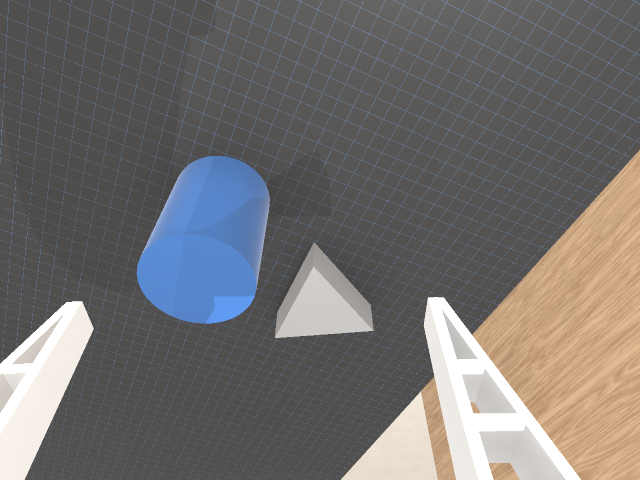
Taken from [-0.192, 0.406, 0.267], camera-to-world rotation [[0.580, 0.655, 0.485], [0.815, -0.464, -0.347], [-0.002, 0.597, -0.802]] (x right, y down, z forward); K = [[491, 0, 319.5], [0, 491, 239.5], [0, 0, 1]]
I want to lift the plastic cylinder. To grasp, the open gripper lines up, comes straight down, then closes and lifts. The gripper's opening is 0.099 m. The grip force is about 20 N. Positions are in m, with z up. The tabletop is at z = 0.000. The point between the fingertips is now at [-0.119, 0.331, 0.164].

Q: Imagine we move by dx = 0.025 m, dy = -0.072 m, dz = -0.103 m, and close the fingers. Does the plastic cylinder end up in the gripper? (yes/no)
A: yes

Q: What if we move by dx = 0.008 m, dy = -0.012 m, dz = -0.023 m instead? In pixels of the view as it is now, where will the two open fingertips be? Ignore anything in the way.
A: [111, 294] and [395, 291]
